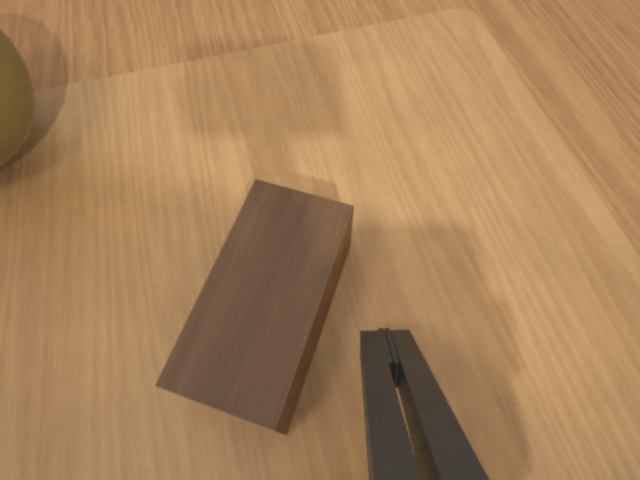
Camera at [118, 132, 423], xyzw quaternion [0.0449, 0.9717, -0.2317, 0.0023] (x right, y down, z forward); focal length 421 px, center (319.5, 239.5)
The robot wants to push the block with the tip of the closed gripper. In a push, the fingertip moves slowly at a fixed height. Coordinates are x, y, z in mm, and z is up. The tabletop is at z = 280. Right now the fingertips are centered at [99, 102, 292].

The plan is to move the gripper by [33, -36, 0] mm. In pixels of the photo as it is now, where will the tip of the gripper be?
[274, 245]

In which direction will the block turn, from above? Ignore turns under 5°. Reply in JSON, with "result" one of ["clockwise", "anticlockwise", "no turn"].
{"result": "anticlockwise"}

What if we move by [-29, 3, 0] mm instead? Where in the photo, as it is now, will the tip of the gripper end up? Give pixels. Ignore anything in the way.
[479, 340]

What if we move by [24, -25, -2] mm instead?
[302, 275]
